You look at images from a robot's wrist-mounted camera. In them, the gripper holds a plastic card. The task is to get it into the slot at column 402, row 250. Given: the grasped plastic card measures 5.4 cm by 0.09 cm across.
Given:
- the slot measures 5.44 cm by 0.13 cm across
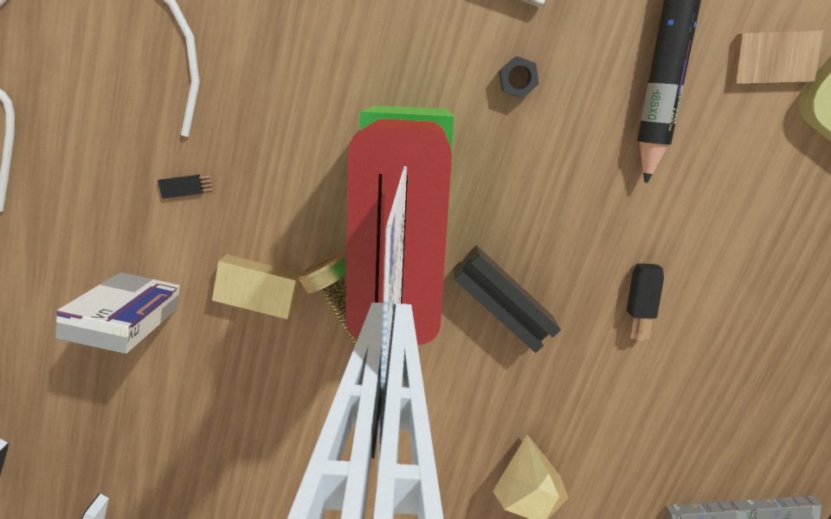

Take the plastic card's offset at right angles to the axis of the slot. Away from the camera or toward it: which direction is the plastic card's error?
Toward the camera.
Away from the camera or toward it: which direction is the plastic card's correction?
Away from the camera.
